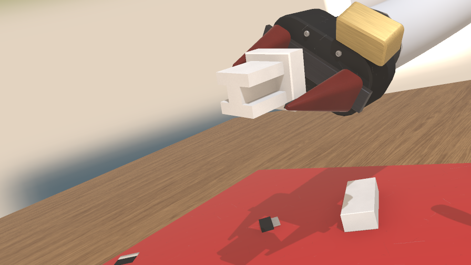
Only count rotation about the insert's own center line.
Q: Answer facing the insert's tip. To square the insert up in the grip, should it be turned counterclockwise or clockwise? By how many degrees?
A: clockwise, 30°
